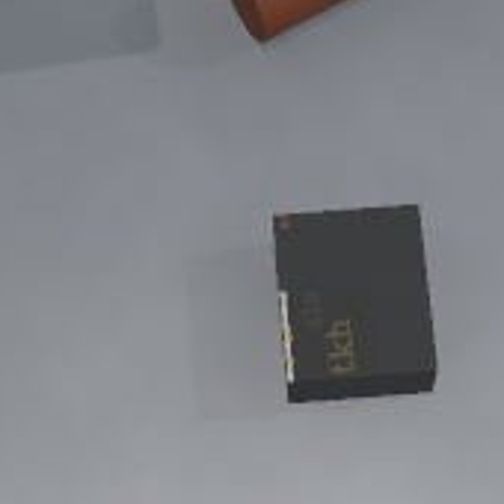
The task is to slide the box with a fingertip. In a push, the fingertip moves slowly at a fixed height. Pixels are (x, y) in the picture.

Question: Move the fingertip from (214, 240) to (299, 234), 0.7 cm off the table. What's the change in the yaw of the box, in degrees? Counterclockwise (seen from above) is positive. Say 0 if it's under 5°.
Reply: -23

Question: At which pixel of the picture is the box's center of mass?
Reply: (353, 304)

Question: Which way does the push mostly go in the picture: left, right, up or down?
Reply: right
